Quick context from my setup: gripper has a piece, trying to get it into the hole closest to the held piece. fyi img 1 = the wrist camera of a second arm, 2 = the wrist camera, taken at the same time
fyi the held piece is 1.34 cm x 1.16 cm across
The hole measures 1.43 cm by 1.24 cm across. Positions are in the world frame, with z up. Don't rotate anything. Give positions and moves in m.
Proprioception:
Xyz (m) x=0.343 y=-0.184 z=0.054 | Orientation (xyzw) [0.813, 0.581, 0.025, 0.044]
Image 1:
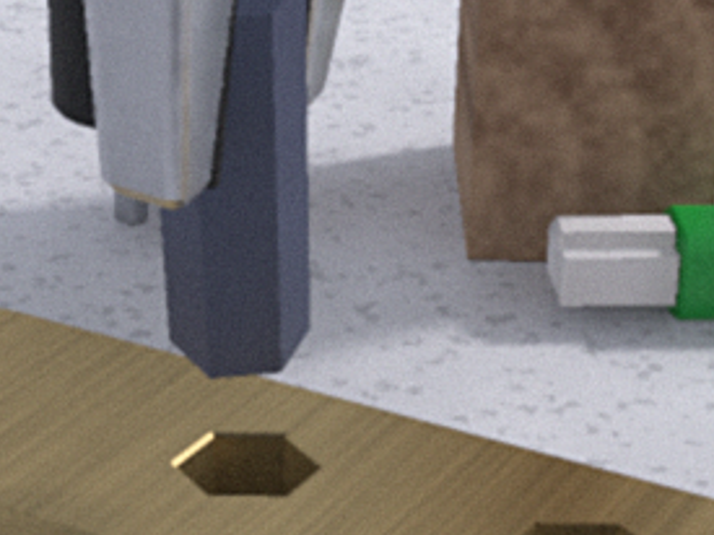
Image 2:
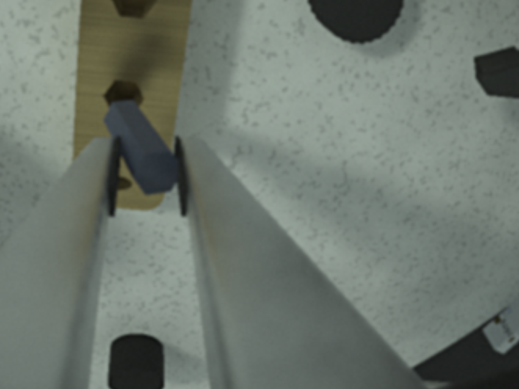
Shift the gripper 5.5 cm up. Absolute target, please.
x=0.343 y=-0.184 z=0.109
